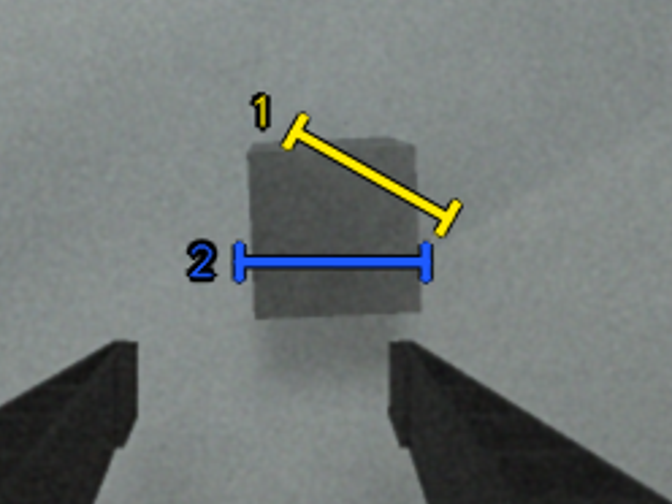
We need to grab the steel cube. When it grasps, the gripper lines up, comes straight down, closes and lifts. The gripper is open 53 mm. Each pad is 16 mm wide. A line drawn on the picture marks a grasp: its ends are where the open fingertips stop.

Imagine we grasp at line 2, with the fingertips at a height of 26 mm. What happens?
It's held firmly, and lifts cleanly.
